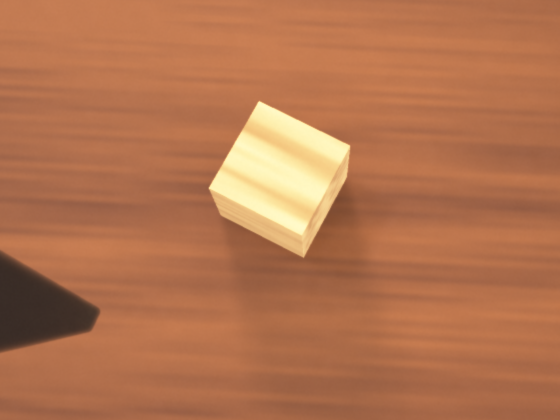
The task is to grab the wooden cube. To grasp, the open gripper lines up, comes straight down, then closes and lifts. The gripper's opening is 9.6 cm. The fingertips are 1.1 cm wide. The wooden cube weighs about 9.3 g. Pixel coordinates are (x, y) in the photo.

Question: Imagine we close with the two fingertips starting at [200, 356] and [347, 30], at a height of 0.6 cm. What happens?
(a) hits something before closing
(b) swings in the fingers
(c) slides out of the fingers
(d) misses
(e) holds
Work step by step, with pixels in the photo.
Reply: Way in: clear.
The fingers overlap it by 1.9 cm from their tips.
Width at the pads: 2.5 cm
Once gripped, the pads press on it about 5° from head-on.
Weight: about 9.3 g
Center of mass: [282, 182], 0.2 cm horizontally from the middle of where it's gripped
The pads can hold that.
Answer: e
